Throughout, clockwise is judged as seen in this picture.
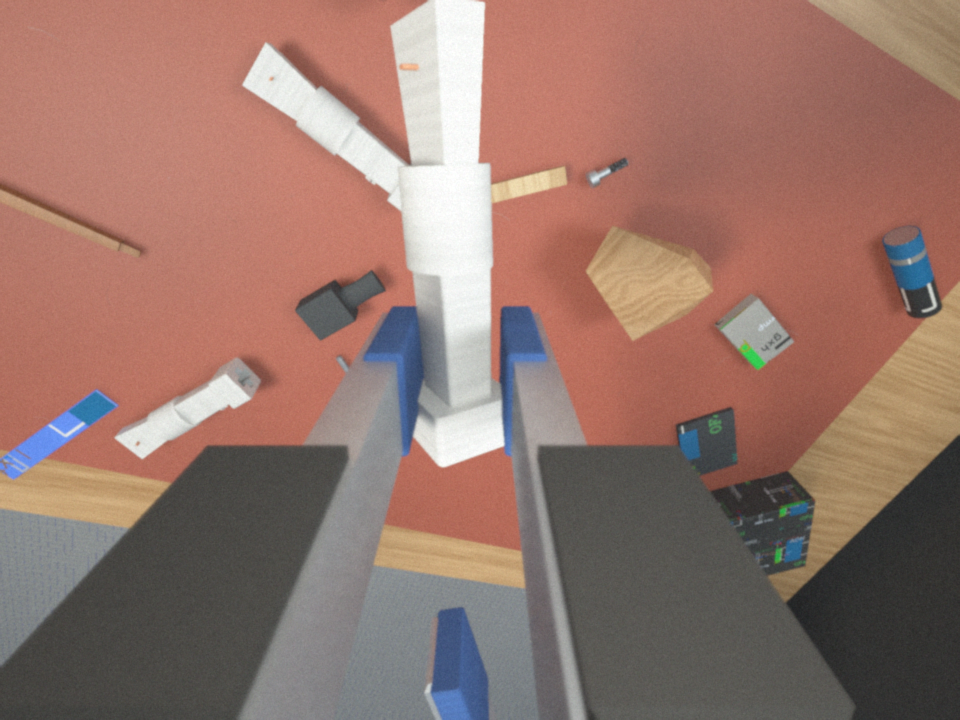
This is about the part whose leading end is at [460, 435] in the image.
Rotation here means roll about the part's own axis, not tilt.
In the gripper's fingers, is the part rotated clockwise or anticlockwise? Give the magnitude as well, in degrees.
Anticlockwise, 30°
